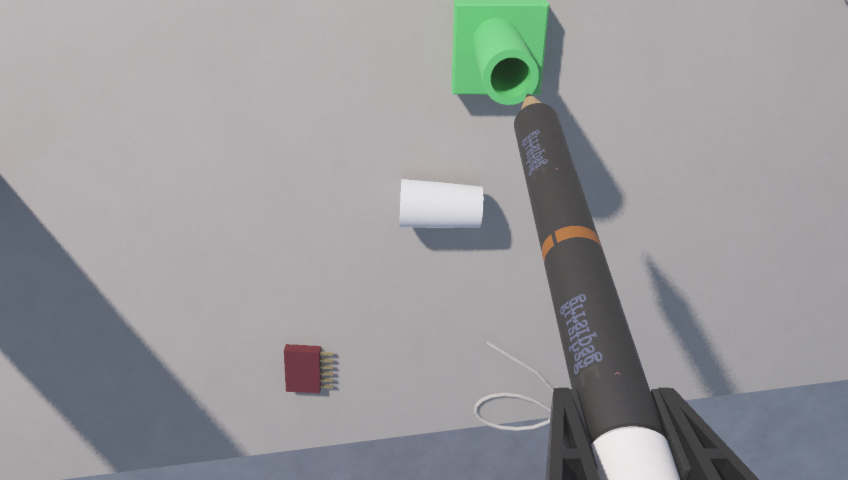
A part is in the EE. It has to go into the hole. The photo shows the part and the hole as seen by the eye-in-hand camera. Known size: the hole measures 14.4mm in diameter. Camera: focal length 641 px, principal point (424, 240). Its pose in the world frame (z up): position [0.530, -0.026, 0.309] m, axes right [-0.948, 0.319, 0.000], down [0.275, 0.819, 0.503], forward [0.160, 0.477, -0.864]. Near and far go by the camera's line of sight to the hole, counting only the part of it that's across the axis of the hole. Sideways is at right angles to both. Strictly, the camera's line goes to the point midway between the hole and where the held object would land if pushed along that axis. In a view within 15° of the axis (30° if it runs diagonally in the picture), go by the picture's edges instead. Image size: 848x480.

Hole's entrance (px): (510, 77)
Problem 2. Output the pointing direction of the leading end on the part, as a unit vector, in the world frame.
[-0.05, -0.15, -0.99]
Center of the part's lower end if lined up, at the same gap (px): (519, 97)
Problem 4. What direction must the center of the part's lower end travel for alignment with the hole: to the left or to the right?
Left
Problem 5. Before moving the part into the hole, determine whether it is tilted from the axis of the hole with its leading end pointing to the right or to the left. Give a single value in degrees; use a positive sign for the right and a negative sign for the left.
+4
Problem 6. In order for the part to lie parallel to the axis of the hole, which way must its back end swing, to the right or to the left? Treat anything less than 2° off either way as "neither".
Right
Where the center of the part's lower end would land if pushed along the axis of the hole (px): (519, 75)
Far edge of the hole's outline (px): (518, 95)
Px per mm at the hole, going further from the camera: 2.7
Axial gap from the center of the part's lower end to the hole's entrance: 23.0 mm
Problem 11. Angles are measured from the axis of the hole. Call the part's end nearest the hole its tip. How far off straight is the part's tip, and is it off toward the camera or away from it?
8°, toward the camera
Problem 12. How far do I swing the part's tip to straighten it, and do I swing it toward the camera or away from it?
8°, away from the camera
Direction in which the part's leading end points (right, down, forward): [0.00, -0.64, 0.77]
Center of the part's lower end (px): (528, 95)
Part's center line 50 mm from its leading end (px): (552, 183)
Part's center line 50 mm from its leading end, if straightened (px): (555, 155)
